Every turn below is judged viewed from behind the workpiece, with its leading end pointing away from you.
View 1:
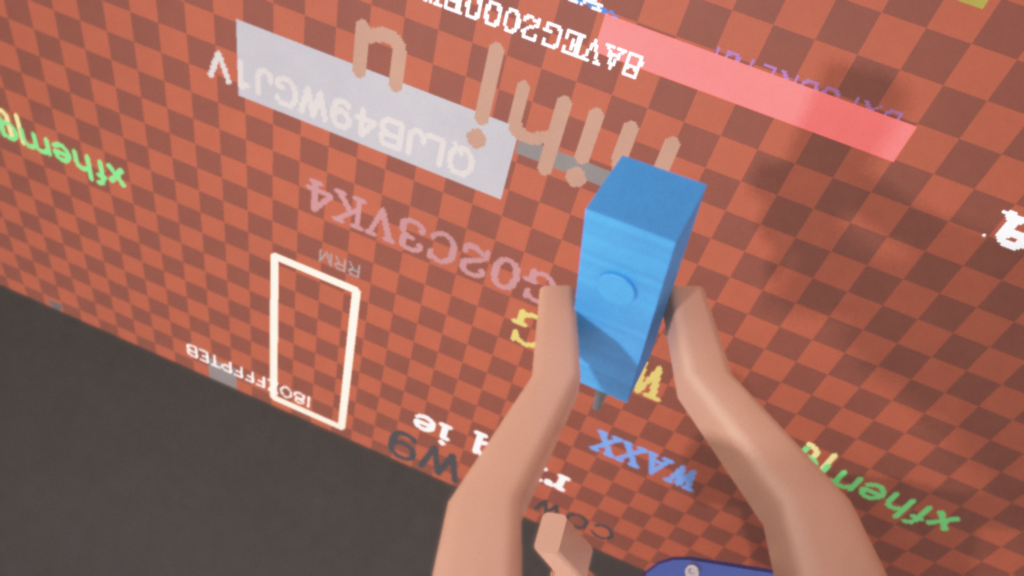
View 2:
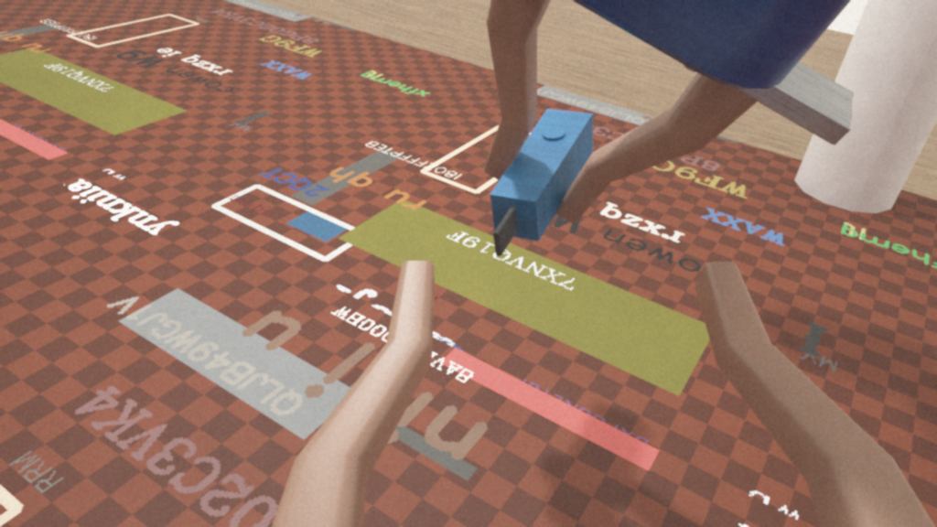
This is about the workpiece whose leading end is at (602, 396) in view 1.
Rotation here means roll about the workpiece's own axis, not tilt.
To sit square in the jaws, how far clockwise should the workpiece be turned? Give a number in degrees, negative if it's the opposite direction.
-28

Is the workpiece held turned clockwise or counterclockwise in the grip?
Clockwise
